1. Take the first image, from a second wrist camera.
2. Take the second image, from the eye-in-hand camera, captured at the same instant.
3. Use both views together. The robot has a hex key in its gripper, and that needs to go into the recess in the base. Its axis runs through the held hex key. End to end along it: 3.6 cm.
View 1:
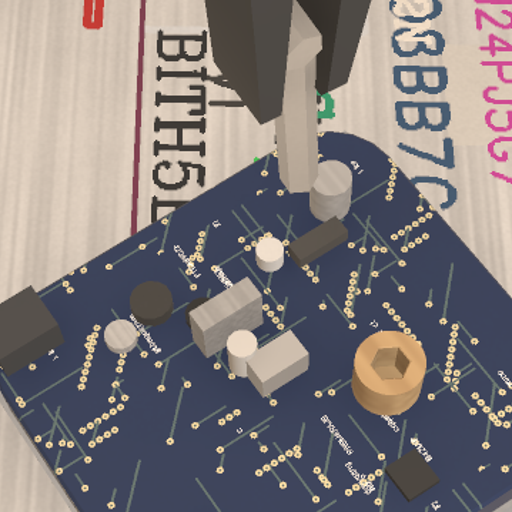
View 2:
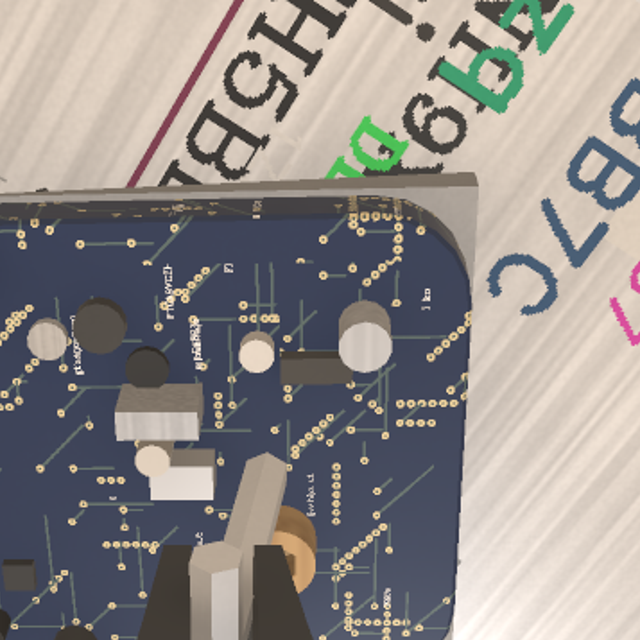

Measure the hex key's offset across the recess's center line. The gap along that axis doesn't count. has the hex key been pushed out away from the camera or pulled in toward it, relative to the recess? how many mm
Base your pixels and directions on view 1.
pushed out away from the camera, 17.5 mm
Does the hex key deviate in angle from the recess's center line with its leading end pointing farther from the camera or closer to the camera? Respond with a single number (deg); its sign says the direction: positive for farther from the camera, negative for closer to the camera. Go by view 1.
8
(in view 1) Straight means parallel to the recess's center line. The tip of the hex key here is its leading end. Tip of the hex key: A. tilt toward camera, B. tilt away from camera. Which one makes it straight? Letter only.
A
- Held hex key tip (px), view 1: (299,177)
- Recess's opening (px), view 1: (390,362)
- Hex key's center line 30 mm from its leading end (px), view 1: (292,52)
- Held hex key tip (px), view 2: (267,470)
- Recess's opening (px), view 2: (276,565)
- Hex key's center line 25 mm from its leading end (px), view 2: (231,603)
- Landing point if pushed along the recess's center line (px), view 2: (272,404)
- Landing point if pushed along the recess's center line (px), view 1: (297,248)
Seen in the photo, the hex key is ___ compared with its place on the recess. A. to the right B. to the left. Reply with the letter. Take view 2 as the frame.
B
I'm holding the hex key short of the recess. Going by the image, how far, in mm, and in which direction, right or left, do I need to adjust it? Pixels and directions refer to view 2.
2.0 mm, right
